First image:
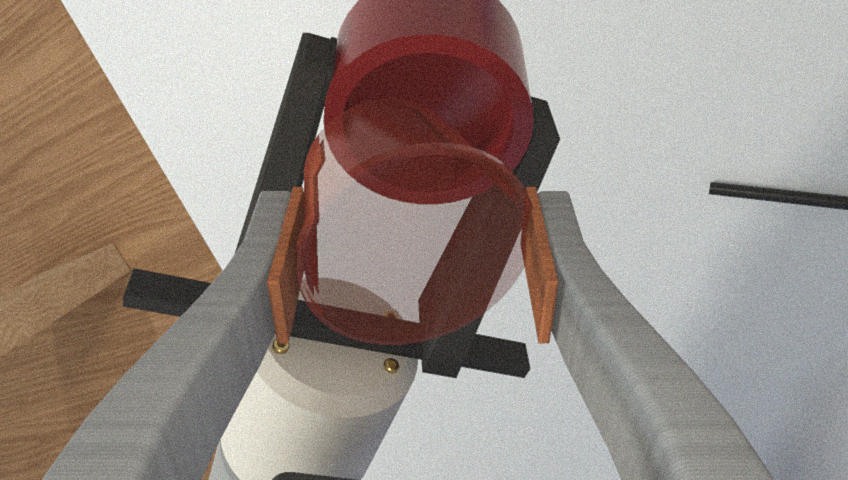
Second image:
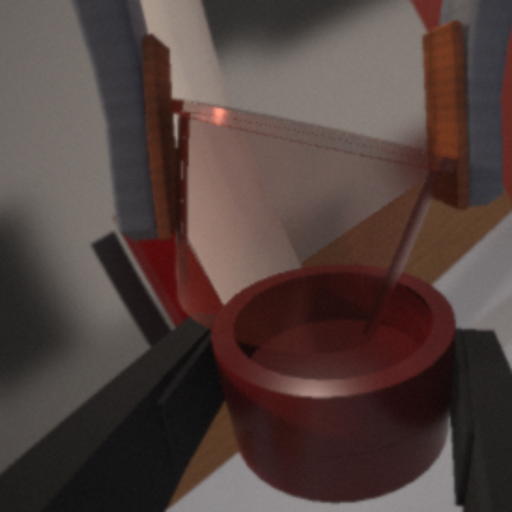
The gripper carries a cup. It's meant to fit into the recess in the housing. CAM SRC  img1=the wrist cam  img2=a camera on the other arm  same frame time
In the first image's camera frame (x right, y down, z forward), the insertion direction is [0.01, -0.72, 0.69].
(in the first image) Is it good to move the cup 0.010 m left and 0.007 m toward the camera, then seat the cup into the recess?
No. That move goes the wrong way. Swing the cup's tail end 16° left and 9° away from the camera, pivoting on its leading end. Shift the cup 0.010 m right and 0.007 m toward the camera. Then slide it straight in.
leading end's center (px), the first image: x=382, y=170
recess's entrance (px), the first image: x=428, y=128
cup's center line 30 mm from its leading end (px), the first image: x=418, y=251
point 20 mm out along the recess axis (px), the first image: x=427, y=188
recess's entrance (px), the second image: x=332, y=317
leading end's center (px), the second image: x=278, y=306
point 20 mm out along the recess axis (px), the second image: x=326, y=219
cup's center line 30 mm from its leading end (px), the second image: x=312, y=133
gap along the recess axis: 0.007 m
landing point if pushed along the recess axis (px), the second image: x=282, y=341
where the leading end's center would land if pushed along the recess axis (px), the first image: x=383, y=149
